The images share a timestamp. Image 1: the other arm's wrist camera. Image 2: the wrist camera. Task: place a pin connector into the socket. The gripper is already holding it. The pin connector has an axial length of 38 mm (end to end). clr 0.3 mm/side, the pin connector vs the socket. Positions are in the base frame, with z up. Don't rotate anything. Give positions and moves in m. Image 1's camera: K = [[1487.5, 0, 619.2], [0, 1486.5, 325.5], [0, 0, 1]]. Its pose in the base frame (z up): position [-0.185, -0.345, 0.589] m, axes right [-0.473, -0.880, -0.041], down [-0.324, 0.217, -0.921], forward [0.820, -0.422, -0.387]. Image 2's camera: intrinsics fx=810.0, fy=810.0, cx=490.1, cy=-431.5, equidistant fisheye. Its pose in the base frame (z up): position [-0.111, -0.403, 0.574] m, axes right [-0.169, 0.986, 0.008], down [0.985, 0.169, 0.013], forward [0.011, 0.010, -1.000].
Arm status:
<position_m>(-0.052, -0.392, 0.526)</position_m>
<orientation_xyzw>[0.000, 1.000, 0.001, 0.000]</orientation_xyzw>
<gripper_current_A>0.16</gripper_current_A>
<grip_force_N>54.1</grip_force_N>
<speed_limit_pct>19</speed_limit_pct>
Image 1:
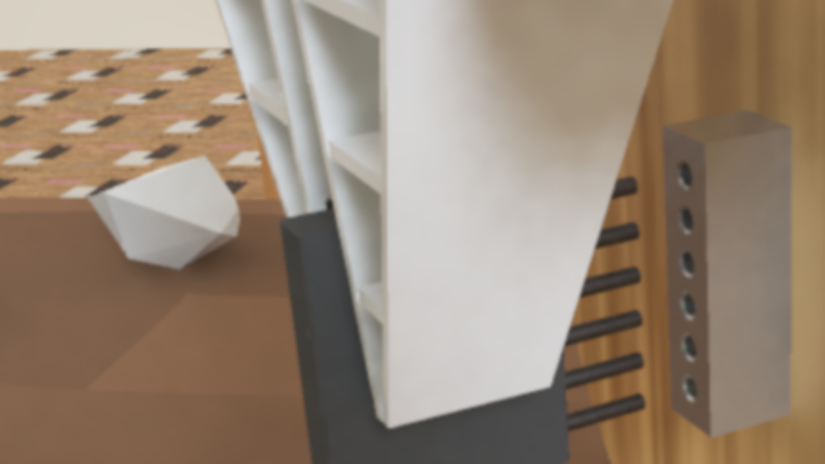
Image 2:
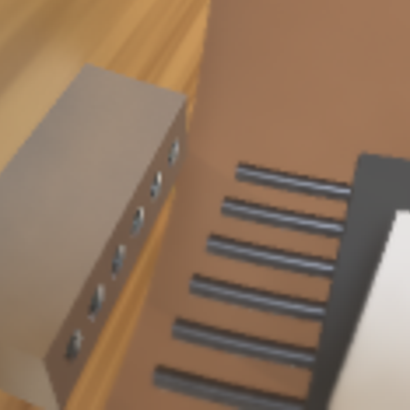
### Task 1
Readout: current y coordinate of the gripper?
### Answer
-0.392

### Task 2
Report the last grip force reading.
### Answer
54.1 N

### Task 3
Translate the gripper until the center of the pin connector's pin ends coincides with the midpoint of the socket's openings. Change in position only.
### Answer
(0.000, -0.006, 0.000)
